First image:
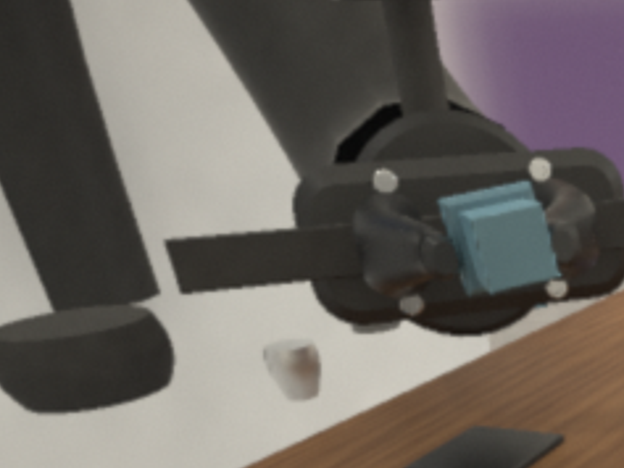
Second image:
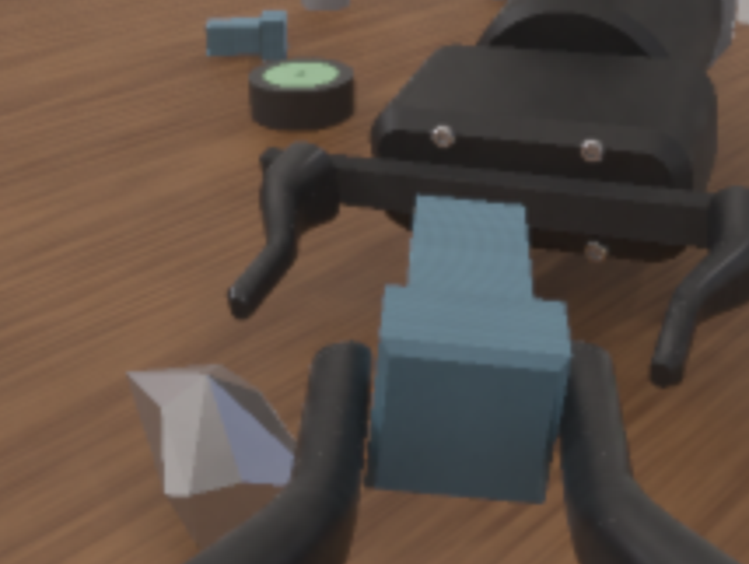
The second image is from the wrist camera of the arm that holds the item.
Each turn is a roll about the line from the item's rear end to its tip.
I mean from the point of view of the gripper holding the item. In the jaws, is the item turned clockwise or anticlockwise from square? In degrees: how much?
Clockwise, 7°
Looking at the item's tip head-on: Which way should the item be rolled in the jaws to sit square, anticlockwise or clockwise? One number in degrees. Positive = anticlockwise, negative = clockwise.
-7
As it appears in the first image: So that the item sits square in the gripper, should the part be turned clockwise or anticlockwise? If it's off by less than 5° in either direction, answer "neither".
Clockwise
